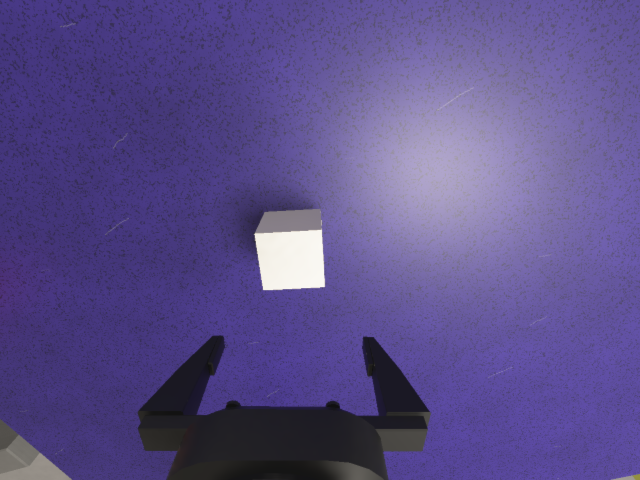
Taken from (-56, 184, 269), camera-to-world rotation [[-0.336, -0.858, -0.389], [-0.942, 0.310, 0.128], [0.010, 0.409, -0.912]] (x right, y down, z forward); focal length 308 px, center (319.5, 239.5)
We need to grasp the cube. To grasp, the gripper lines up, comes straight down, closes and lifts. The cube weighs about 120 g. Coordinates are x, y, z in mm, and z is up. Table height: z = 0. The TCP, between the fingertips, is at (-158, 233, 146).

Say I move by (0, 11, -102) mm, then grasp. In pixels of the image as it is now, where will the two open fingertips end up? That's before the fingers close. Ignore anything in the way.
(246, 255) and (333, 256)

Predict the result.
It's held firmly, and lifts cleanly.
